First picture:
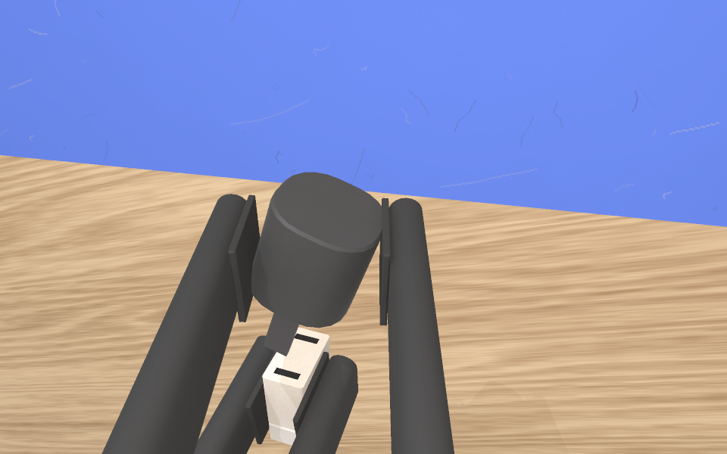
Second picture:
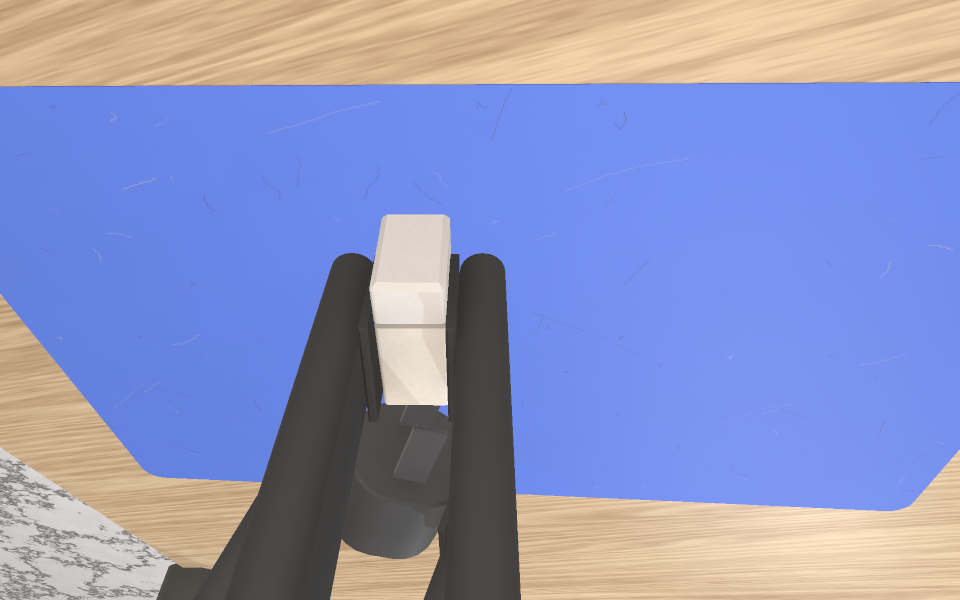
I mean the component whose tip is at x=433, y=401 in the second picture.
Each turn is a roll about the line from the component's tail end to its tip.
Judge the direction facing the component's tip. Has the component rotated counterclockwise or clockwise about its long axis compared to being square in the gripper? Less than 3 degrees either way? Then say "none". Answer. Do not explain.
Counterclockwise
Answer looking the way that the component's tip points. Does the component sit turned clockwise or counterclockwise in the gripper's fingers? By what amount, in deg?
Clockwise, 17 degrees
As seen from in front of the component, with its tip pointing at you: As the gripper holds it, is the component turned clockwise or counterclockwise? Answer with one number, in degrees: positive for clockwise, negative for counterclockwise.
-17
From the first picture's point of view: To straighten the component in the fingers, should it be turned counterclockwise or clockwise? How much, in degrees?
Counterclockwise, 17 degrees
